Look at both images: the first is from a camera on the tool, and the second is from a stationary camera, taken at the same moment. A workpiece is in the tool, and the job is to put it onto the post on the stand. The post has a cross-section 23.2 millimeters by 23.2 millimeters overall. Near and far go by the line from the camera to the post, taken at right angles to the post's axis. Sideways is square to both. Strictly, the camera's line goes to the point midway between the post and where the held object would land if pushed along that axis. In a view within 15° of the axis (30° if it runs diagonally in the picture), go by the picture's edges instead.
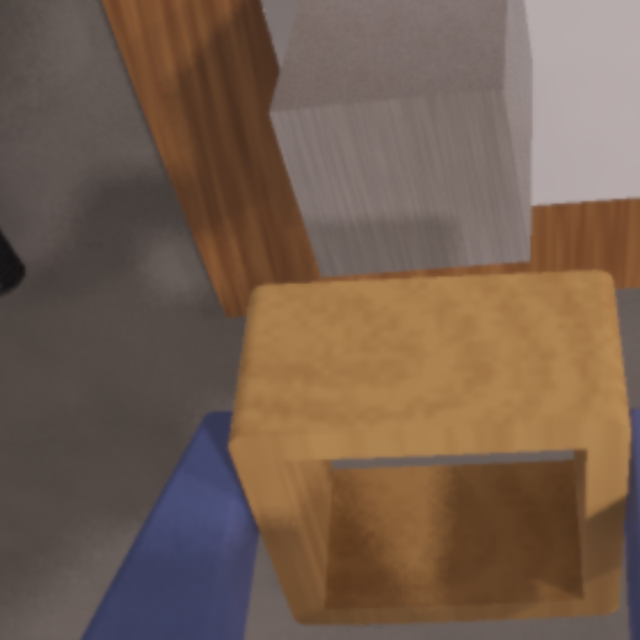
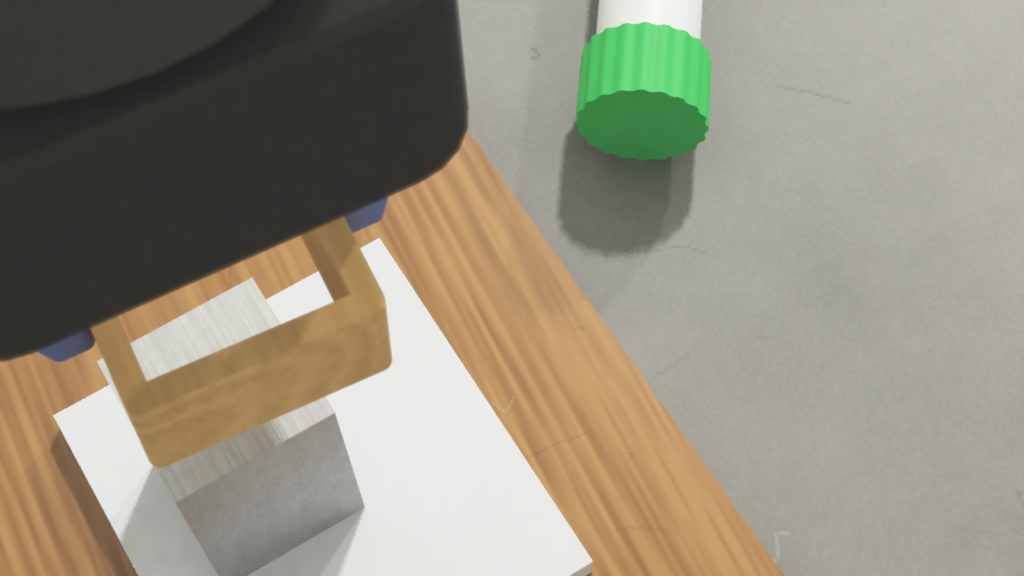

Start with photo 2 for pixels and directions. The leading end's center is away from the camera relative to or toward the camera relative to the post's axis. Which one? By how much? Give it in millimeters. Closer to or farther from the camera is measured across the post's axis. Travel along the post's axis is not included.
Toward, 3 mm

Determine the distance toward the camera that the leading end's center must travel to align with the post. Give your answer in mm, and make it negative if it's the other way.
-3

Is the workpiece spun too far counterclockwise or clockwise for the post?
Clockwise

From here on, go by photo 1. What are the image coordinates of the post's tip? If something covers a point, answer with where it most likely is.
(405, 189)

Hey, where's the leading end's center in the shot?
(443, 390)

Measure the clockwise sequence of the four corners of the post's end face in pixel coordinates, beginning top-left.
(268, 112), (503, 89), (530, 261), (321, 277)

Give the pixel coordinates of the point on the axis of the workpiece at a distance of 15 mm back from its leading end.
(442, 530)

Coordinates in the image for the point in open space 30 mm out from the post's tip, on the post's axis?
(378, 423)

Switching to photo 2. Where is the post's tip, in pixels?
(214, 386)

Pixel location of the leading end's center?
(227, 312)

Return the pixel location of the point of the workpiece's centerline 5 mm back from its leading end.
(221, 293)

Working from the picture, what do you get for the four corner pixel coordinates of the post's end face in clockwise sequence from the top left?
(96, 361), (252, 277), (335, 412), (174, 502)

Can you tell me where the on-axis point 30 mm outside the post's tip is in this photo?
(167, 283)

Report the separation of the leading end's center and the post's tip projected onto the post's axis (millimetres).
24 mm

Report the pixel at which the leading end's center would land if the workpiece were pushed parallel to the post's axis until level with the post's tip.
(259, 391)

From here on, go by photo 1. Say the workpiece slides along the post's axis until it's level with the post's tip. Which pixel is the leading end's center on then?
(455, 213)

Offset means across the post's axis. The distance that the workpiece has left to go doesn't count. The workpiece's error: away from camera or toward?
Away from the camera.

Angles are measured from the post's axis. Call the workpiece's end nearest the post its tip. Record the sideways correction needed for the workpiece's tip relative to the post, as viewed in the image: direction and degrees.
Right, 2.6°

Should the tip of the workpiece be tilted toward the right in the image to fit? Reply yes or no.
yes

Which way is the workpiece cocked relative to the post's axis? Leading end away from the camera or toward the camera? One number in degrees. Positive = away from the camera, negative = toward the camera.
-0.3
